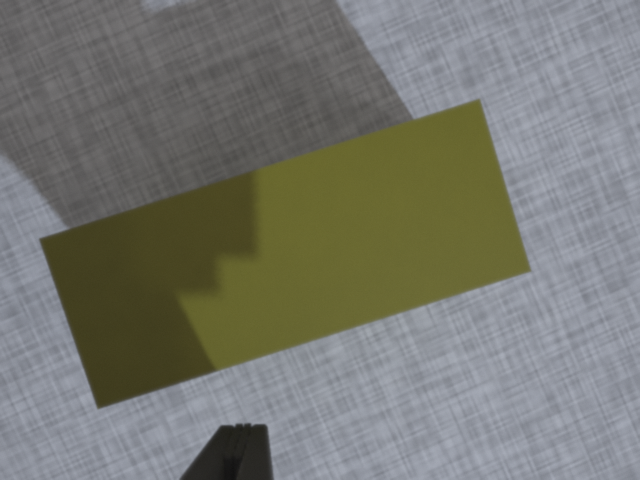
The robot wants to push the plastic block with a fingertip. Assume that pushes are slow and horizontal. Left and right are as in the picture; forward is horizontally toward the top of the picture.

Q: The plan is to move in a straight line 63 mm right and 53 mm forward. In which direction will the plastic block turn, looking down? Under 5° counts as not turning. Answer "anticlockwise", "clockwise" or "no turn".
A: anticlockwise

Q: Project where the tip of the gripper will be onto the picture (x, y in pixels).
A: [516, 220]

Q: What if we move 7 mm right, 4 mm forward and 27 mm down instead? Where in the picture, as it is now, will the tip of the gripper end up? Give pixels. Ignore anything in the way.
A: [280, 390]
